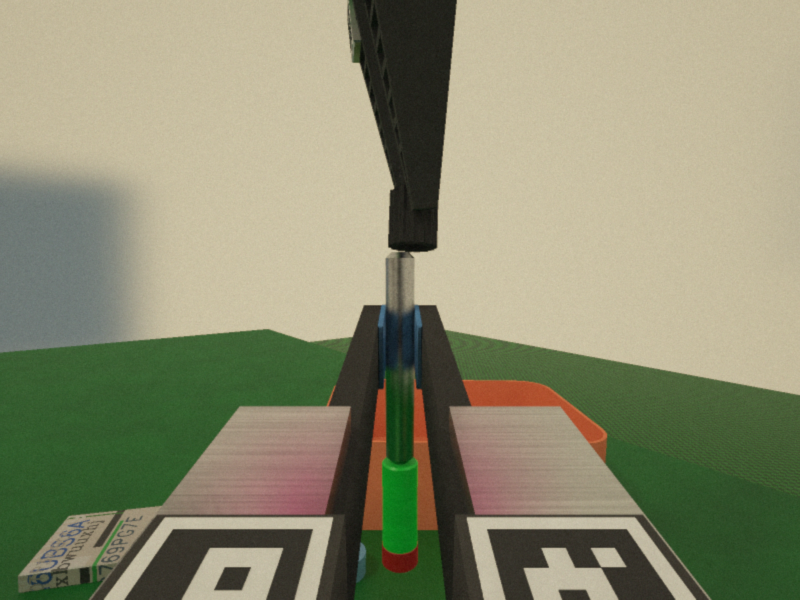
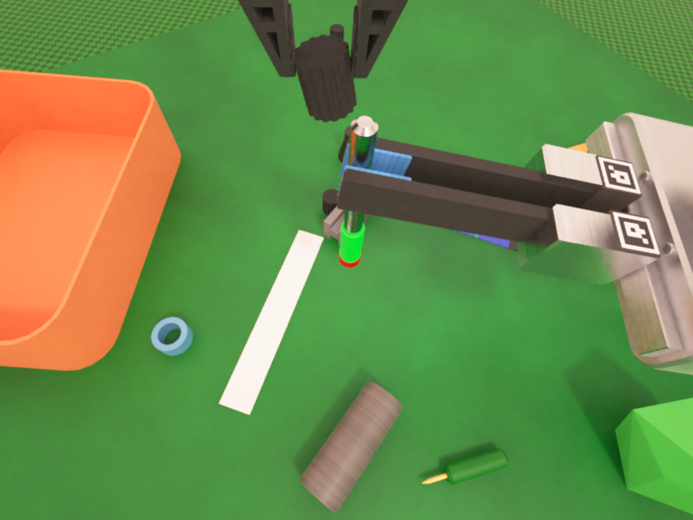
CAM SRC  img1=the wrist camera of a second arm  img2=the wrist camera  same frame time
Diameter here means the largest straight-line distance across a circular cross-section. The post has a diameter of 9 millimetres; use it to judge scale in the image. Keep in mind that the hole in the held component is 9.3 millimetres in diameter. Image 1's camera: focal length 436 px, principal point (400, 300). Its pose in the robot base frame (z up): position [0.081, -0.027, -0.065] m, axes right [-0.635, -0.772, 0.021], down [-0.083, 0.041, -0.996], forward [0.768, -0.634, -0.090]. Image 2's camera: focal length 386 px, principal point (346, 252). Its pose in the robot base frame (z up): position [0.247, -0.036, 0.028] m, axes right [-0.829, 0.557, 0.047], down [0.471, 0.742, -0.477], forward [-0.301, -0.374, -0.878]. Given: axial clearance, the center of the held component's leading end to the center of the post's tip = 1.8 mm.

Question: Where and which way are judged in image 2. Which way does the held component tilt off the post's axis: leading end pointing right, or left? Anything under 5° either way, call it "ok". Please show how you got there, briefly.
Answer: Leading end at (332, 104)
10 mm back along its center line: (326, 77)
If it were straight, that would be at (332, 78)
The difference has a component of 6.4 px left
At about 3.3 px/mm, that's 6.4 / 3.3 = 1.9 mm
Its rear end leans asin(1.9 / 10) = 11° that way, so its leading end points right
So: Right
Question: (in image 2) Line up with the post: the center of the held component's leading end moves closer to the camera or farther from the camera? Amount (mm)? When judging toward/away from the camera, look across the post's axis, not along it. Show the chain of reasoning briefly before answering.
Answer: Image 2: leading end at (332, 104), post at (365, 121)
Image 1: leading end at (412, 247), post at (399, 252)
Let g be the gap along the axis, d the offset away from image 2's camera, and s the offset to the right in image 2
s ≈ -11.1 mm
In image 2 it looks 4.1 mm out along the axis: 0.72 g + 0.69 d + 0.04 s = 4.1
In image 1 it looks 4.1 mm across the axis (right is positive): 1.0 d + 0.05 s = 4.1
Solving: g = 1.9 mm, d = 4.7 mm
So: 4.7 mm closer
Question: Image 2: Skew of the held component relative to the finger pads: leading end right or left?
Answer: Right
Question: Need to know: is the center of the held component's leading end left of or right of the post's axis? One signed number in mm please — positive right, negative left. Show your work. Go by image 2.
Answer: Leading end at (332, 104), post at (365, 121)
Gap along the axis ≈ 1.8 mm
Pushed straight on, it lands at (331, 109)
Its miss has a component of 33.8 px left
Scale that way ≈ 3.05 px/mm
Offset = 33.8 / 3.05 = 11.1 mm
So: -11.1
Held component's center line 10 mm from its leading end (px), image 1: (413, 217)
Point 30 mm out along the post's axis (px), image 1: (399, 150)
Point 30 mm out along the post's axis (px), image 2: (375, 32)
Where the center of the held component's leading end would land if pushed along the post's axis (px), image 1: (412, 252)
